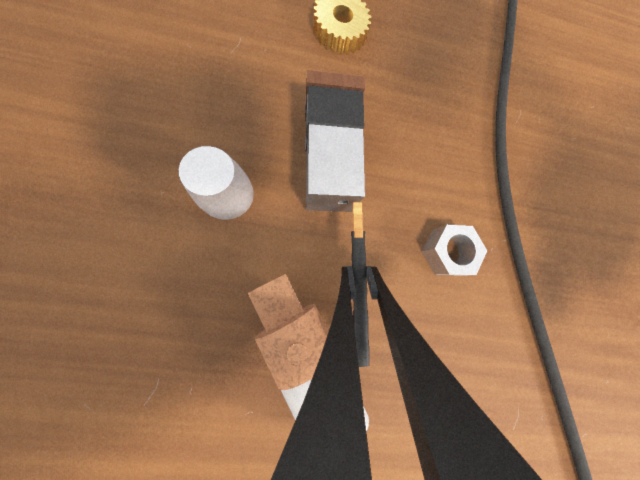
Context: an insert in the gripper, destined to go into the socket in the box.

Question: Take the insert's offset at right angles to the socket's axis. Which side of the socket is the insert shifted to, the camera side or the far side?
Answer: The camera side, 5.7 mm.
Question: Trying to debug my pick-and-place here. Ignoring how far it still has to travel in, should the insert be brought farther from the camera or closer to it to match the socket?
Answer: Farther
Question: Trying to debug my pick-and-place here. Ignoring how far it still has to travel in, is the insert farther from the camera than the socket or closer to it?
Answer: Closer
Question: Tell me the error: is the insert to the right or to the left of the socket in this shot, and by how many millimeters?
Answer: To the right, 6.3 millimeters
